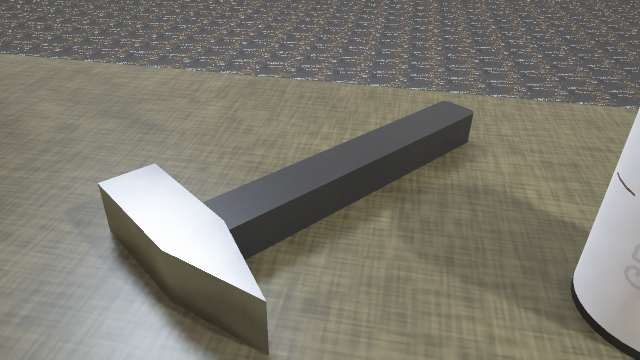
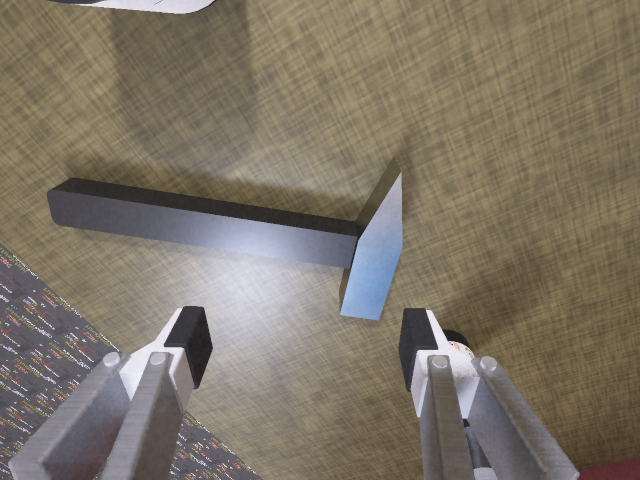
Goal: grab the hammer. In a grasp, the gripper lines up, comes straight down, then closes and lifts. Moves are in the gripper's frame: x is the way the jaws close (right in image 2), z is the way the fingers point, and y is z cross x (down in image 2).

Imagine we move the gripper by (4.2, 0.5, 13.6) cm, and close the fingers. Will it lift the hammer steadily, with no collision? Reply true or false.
false
